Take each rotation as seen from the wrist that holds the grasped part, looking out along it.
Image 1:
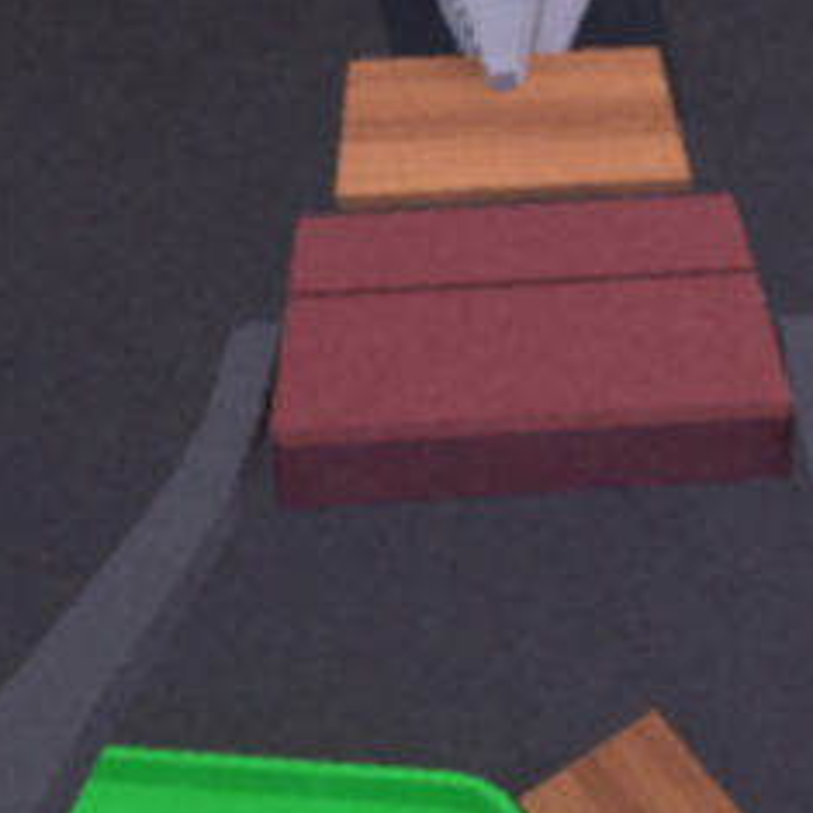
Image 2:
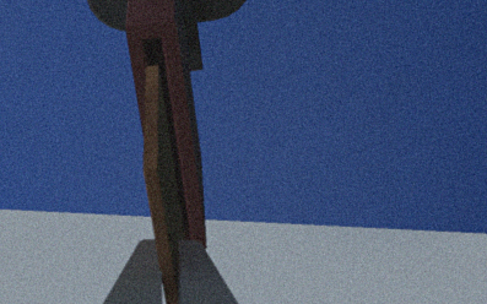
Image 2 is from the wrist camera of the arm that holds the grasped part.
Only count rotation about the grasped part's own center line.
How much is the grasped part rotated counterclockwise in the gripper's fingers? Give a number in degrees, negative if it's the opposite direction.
10

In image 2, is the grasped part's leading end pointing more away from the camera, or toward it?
Away
